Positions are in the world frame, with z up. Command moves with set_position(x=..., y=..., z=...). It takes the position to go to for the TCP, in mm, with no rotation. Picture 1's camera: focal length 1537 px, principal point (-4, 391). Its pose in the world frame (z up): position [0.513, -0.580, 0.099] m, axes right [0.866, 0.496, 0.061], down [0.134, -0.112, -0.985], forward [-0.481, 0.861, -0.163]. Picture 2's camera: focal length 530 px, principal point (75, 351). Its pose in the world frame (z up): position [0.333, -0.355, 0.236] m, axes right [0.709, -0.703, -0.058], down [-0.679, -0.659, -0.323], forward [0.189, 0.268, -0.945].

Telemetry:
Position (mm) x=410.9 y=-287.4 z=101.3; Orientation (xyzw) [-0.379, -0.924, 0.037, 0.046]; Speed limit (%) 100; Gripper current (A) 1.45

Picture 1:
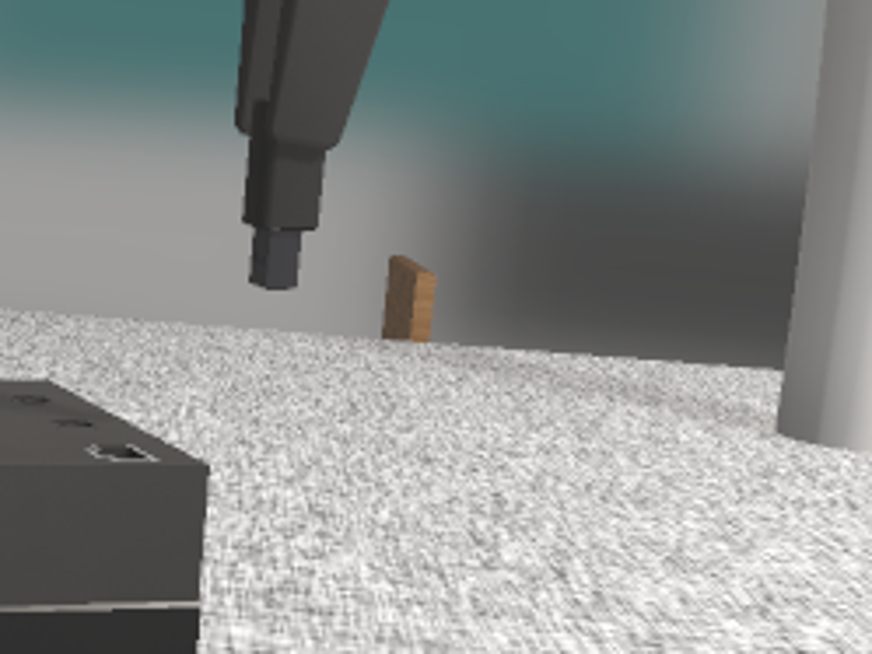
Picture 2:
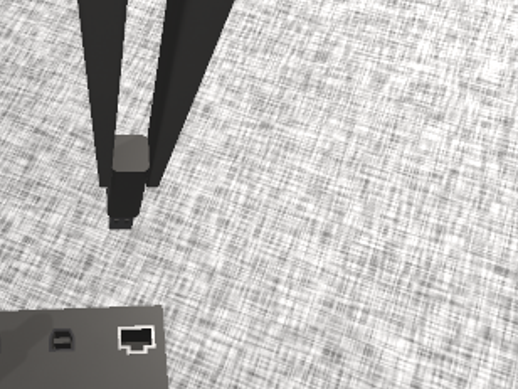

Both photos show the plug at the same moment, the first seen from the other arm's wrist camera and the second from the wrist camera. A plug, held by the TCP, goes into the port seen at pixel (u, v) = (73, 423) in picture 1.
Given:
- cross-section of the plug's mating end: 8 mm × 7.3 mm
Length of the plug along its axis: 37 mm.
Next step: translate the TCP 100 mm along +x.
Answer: set_position(x=510.9, y=-287.4, z=101.3)
